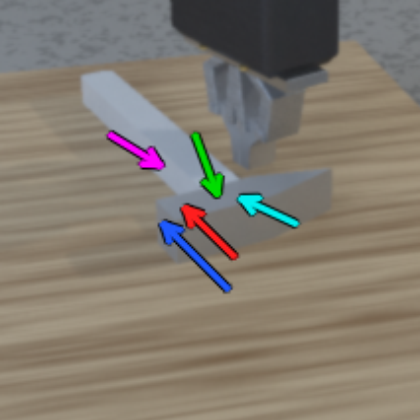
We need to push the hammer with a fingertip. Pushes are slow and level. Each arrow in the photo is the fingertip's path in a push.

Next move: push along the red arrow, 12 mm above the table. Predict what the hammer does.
It slides, and turns clockwise by about 35° (seen from above).
